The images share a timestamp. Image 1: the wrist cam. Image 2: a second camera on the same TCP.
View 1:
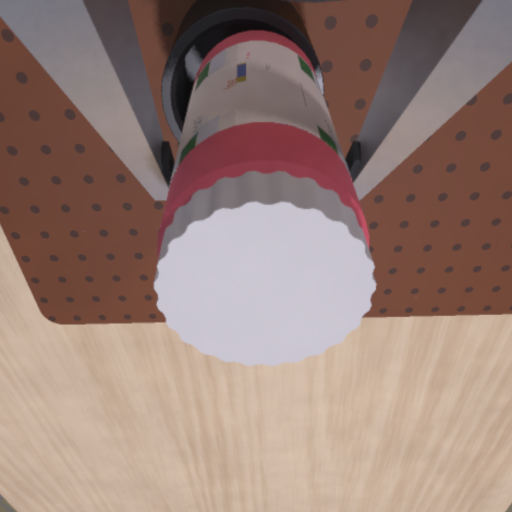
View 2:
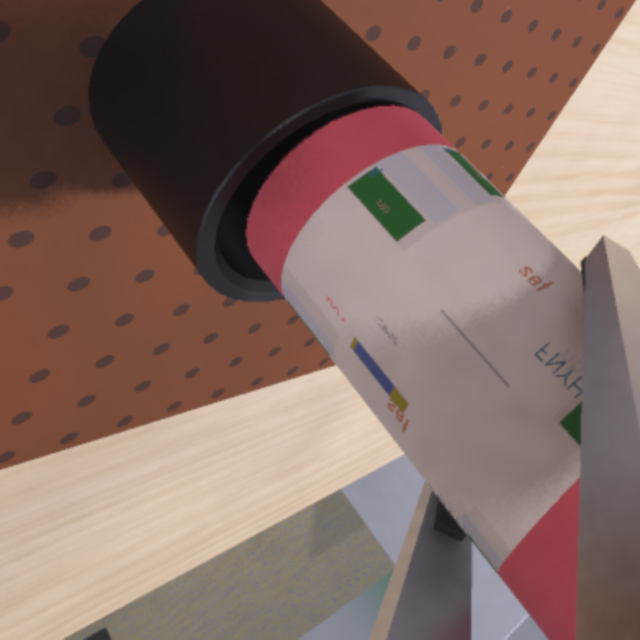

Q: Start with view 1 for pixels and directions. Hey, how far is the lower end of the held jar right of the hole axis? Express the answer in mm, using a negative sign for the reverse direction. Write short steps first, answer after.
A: Leading end at (255, 98), hole at (242, 100)
Gap along the axis ≈ 1.3 mm
Pushed straight in, it lands at (255, 97)
Its miss has a component of 12.8 px right
Scale that way ≈ 2.4 px/mm
Offset = 12.8 / 2.4 = 5.3 mm
Answer: +5.3
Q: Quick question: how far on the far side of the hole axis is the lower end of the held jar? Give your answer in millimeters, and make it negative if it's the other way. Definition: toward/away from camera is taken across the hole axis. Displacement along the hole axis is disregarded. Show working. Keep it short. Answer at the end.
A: View 1: leading end at (255, 98), hole at (242, 100)
View 2: leading end at (343, 188), hole at (334, 201)
Let g be the gap along the axis, d the offset away from view 1's camera, and s the offset to the right in view 1
s ≈ 5.3 mm
In view 1 it looks -0.8 mm out along the axis: 0.34 g + 0.94 d - 0.03 s = -0.8
In view 2 it looks -1.1 mm out along the axis: 0.84 g + 0.44 d - 0.32 s = -1.1
Solving: g = 1.3 mm, d = -1.2 mm
Answer: -1.2
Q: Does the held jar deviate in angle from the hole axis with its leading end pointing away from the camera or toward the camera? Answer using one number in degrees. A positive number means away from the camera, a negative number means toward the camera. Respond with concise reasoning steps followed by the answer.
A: Leading end at (255, 98)
50 mm back along its center line: (257, 153)
If it were straight, that would be at (258, 153)
The difference has a component of 0.3 px toward the camera
At about 2.81 px/mm, that's 0.3 / 2.81 = 0.1 mm
Its rear end leans asin(0.1 / 50) = 0° that way
Answer: 0
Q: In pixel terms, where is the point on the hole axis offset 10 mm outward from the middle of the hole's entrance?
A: (242, 110)
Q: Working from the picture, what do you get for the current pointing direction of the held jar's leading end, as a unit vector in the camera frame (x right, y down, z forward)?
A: [0.01, -0.68, 0.74]
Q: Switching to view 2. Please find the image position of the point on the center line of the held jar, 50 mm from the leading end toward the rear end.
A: (476, 336)
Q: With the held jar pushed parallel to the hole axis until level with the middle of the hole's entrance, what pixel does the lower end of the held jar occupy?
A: (340, 184)
